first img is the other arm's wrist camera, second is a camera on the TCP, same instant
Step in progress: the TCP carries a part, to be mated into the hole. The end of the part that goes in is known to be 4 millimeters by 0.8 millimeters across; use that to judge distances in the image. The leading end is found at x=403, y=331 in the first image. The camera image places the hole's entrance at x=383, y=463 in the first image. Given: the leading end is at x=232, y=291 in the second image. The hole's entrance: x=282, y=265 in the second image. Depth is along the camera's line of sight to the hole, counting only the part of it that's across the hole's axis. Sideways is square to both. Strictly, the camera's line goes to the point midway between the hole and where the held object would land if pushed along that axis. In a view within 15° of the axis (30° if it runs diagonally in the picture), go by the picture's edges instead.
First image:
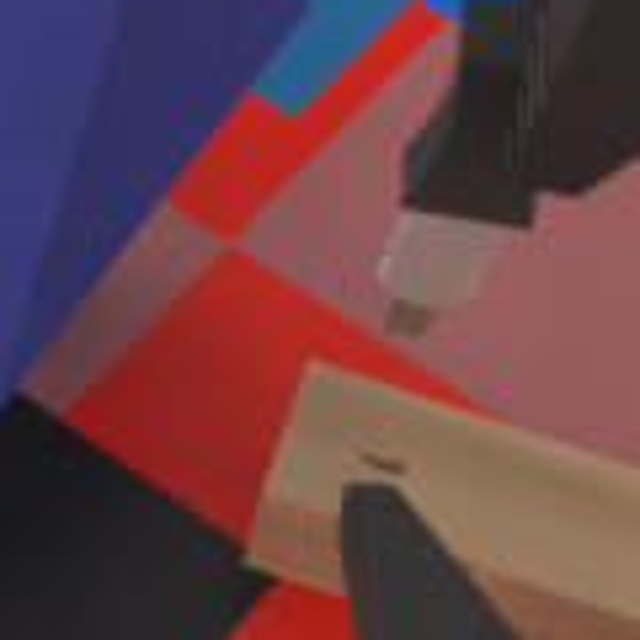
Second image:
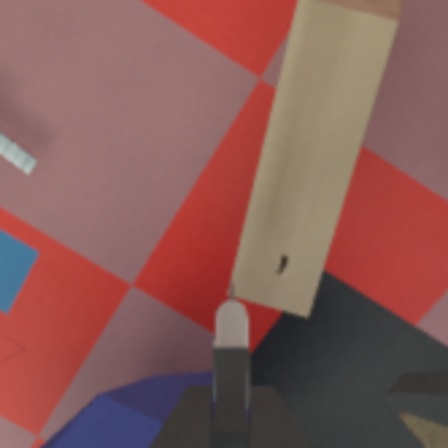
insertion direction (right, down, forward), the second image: [0.19, -0.61, 0.77]
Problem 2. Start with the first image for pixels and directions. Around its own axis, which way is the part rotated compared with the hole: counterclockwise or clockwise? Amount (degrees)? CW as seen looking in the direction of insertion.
Hard to tell from this view: probably between 2° counterclockwise and 32° counterclockwise. I'd look again from closer, or from another side.
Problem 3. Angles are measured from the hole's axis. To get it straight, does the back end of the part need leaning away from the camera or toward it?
Away from the camera
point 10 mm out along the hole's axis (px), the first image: x=405, y=401
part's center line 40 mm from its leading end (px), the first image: x=511, y=91
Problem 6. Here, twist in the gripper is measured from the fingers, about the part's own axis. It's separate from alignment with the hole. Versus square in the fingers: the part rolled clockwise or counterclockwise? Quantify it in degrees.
Unclear from this view: somewhere between 24° clockwise and 7° counterclockwise. I'd look again from closer, or from another side.
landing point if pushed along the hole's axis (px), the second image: x=242, y=263
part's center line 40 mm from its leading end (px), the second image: x=230, y=429
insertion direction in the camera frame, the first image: [-0.03, 0.52, 0.85]
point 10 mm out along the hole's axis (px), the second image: x=274, y=293
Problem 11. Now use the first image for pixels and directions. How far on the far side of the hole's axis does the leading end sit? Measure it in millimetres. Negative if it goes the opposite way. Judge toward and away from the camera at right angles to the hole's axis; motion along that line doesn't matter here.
+7.5
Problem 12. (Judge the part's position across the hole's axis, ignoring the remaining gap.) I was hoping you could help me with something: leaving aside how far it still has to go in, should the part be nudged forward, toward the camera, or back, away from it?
forward
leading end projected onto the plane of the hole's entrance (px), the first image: x=382, y=394
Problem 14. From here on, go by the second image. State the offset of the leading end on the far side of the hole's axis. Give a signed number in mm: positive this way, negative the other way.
+2.4
